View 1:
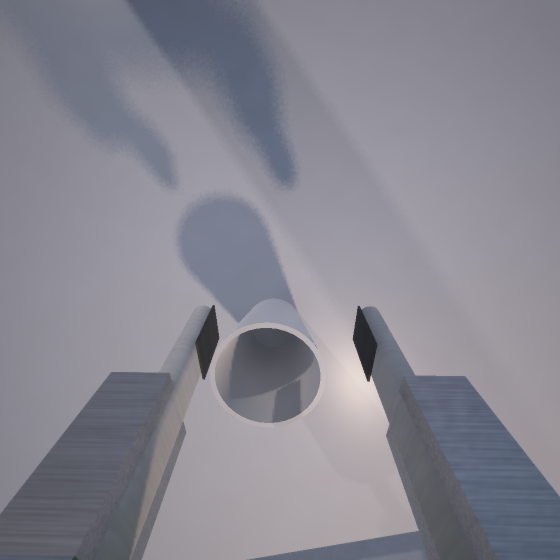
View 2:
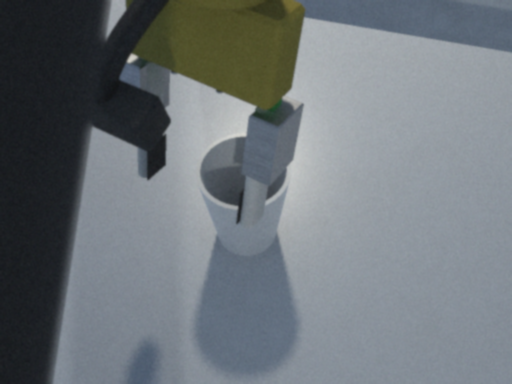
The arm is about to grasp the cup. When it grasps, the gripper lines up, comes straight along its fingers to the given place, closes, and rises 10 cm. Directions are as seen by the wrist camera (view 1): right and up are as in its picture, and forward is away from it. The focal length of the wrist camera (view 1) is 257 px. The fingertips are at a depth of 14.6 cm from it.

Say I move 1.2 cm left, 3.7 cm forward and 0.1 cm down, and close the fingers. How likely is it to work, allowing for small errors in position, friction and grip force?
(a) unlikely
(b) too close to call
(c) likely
b
